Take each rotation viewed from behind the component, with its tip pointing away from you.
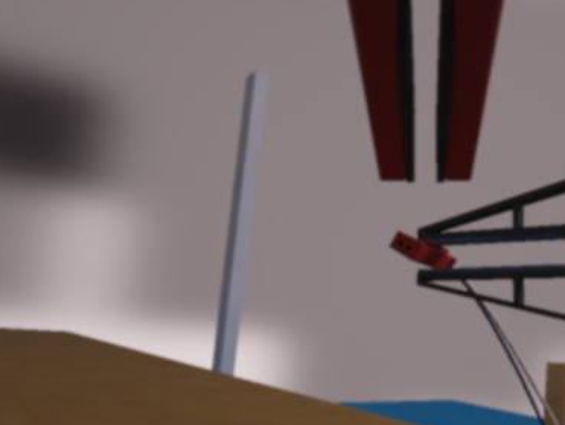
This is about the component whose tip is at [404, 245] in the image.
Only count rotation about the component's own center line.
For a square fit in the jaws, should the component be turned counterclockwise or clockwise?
Clockwise
